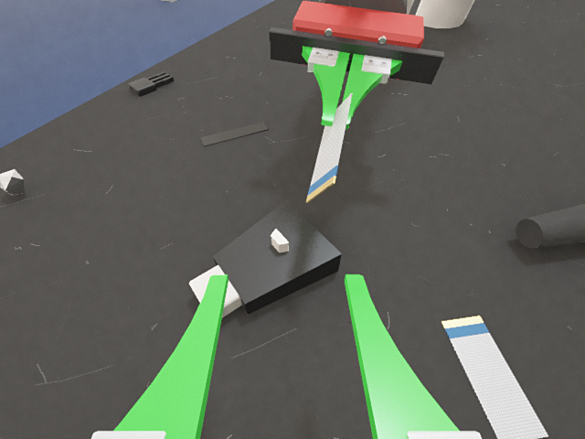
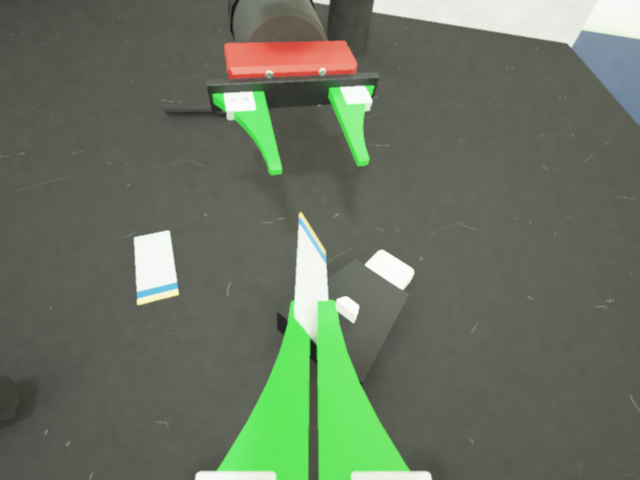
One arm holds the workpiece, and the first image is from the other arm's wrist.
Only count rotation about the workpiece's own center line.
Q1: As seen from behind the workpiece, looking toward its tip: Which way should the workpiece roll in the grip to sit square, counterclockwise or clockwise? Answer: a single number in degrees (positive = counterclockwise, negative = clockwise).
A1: -28
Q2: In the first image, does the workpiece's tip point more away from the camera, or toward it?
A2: toward
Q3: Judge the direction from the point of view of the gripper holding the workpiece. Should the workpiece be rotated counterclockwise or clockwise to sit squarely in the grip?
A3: clockwise
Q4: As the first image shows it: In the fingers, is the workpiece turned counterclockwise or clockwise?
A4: clockwise
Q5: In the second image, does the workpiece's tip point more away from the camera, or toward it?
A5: away
